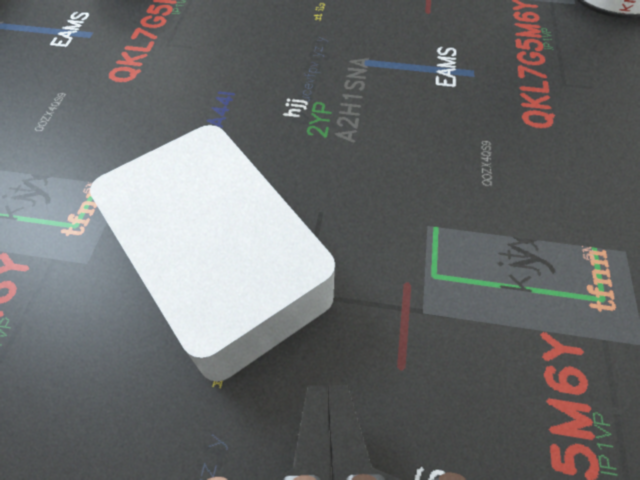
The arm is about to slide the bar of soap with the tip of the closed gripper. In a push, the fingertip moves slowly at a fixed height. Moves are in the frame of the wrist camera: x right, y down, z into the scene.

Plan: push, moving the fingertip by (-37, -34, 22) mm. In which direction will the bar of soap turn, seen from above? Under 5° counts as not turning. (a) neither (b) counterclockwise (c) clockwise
c

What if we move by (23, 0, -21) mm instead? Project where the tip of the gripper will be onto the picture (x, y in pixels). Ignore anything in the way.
(425, 455)
